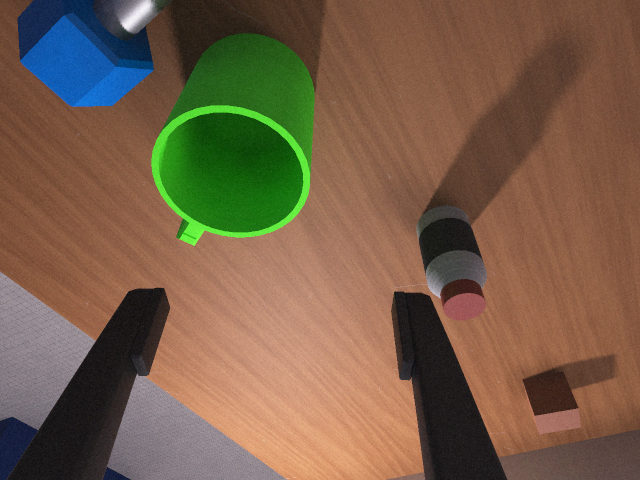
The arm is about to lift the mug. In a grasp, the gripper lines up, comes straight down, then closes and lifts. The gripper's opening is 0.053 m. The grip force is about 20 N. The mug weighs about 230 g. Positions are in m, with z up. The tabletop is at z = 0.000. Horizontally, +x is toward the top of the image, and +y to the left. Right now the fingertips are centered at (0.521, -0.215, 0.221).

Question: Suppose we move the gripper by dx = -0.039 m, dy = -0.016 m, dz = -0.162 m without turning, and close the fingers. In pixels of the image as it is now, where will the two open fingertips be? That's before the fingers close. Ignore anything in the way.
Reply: (287, 119) and (385, 121)

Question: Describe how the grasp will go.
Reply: It's held firmly, and lifts cleanly.

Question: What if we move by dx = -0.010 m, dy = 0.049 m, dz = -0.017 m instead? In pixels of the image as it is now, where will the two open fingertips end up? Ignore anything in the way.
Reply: (14, 271) and (204, 274)

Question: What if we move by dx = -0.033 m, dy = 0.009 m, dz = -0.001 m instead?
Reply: (160, 372) and (348, 376)
